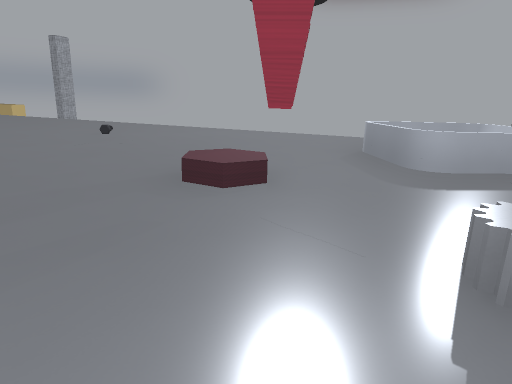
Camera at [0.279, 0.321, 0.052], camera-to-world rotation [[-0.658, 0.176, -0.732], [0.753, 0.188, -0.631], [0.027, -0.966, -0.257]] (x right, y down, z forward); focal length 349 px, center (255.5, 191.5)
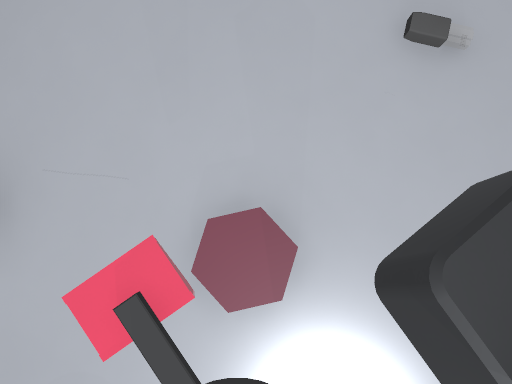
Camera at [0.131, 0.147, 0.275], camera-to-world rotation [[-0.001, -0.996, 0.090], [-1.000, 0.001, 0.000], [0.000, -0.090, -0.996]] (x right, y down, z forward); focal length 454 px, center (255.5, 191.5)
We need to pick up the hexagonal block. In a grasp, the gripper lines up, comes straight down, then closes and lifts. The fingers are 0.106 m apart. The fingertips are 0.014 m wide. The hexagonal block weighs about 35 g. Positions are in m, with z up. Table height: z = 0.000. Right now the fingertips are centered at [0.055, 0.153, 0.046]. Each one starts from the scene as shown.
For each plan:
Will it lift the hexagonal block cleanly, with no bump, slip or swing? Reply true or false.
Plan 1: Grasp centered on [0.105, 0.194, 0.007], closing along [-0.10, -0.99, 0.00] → false
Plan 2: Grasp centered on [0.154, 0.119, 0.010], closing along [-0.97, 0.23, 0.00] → false
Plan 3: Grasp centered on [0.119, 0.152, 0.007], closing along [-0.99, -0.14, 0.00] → true
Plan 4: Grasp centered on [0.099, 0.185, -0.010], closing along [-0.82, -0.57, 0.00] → false
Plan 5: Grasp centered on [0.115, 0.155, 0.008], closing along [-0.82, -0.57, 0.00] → true
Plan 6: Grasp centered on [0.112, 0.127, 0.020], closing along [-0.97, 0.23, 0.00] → false
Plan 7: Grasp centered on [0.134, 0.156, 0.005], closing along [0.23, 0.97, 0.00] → true
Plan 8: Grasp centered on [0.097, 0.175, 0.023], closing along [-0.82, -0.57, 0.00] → false
